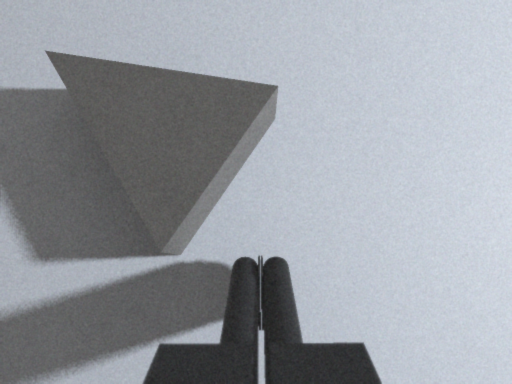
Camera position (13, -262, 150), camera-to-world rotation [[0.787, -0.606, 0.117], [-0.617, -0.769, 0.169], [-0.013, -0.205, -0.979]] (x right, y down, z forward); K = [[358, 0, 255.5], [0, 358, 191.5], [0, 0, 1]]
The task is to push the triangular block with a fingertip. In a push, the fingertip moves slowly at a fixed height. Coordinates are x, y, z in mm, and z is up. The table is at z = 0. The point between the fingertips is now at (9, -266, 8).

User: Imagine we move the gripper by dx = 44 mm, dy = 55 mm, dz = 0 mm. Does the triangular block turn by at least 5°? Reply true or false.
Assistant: true
